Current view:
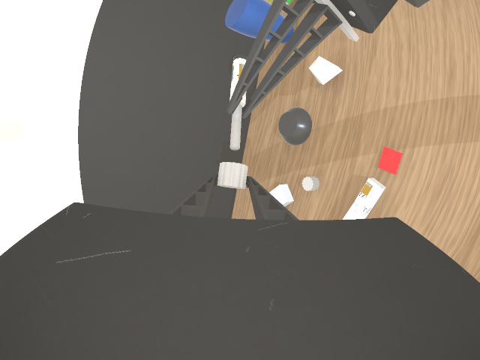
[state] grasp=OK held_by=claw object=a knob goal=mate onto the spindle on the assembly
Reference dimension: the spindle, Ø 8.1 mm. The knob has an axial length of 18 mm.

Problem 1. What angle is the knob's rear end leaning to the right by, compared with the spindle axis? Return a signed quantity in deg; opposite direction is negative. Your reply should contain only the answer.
-4
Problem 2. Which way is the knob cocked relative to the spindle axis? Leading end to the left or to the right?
Right
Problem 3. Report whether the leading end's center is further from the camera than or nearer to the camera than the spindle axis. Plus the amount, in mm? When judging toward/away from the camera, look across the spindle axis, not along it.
Unclear from this view: probably between 3.0 mm further and 17.0 mm further. A closer look or another angle would help.
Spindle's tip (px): (234, 149)
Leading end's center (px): (234, 165)
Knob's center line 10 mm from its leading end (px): (232, 176)
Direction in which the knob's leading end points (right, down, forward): [0.12, -0.99, 0.11]
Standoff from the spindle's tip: 11.7 mm
